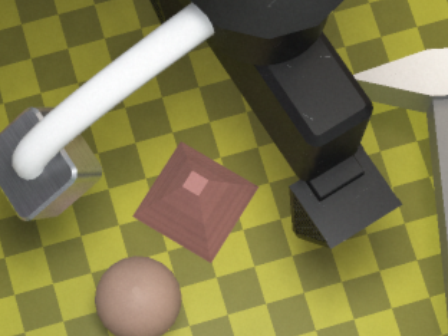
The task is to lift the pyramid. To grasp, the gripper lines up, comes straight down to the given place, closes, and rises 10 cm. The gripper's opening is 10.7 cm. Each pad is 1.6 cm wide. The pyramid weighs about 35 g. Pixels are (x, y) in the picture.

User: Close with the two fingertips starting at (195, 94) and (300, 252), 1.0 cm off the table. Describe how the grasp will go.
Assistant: It slips out as the fingers close.
